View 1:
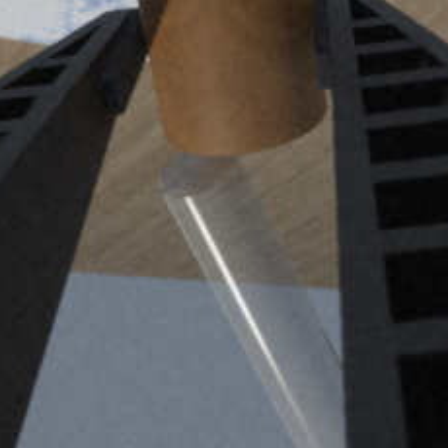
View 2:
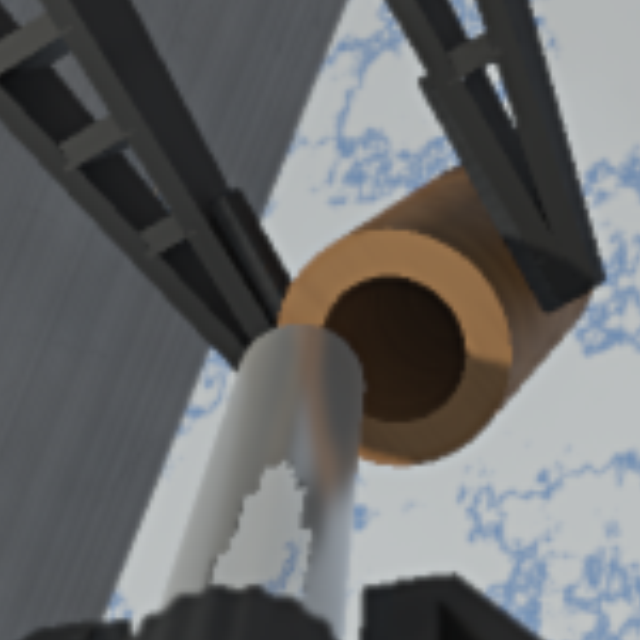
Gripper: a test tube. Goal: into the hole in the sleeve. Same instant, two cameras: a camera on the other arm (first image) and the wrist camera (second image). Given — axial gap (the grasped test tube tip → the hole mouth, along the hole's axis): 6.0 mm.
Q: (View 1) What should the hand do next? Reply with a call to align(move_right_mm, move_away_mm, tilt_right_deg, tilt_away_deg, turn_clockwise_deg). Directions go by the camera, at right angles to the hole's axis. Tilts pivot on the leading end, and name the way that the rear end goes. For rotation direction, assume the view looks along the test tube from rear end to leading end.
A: align(8.3, 0.5, -14, -4, 0)
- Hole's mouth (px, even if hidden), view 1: [245, 116]
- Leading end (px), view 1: [196, 164]
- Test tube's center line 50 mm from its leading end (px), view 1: [317, 402]
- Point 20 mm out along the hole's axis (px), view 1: [265, 234]
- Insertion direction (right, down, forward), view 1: [-0.14, -0.95, -0.29]
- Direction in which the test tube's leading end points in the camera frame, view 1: [-0.36, -0.85, -0.37]
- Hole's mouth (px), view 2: [392, 349]
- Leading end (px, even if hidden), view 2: [300, 384]
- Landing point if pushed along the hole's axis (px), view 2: [318, 370]
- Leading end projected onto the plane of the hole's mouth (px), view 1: [189, 128]
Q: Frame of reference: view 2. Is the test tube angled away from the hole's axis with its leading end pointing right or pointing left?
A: Left
